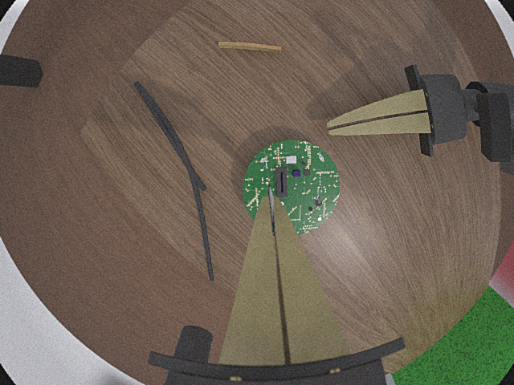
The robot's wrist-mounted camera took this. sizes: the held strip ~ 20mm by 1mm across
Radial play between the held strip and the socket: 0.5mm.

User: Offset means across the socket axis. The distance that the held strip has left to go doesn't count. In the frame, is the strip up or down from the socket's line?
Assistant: It's down from the line in the frame.
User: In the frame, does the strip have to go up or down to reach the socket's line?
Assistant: It has to go up in the frame.
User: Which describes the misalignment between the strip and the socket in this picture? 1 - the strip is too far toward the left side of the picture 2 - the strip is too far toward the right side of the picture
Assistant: 1
